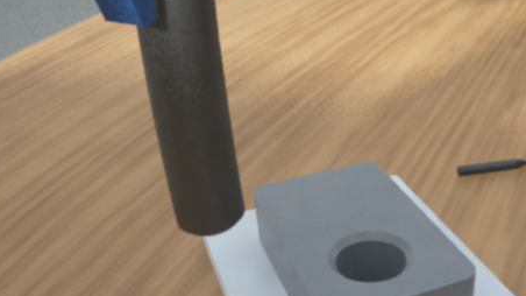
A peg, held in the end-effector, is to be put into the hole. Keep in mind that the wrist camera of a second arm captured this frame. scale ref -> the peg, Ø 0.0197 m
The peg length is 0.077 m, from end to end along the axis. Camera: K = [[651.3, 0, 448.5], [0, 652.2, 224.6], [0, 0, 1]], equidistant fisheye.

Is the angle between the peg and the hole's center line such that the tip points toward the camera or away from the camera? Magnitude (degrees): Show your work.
If it were straight, the peg would be seen about 58° from end-on
It's seen about 57° from end-on
Its rear end leans 58 - 57 = 1° toward the camera, so its tip points away from the camera
Answer: away, 1°

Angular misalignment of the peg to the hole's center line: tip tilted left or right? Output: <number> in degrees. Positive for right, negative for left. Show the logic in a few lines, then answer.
Tip at [211, 219]
50 mm back along its center line: [180, 48]
If it were straight, that would be at [186, 46]
The difference has a component of 5.2 px left
At about 4.02 px/mm, that's 5.2 / 4.02 = 1.3 mm
Its rear end leans asin(1.3 / 50) = 1° that way, so its tip points right
Answer: 1

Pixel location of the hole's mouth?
[370, 255]

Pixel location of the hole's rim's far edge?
[365, 235]

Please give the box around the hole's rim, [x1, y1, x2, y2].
[334, 234, 406, 277]

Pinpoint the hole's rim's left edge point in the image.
[334, 259]

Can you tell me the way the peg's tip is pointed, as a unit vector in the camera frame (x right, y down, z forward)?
[-0.03, 0.82, 0.58]

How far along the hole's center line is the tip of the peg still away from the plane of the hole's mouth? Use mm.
10.4 mm

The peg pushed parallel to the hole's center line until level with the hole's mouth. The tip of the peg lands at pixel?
[217, 250]
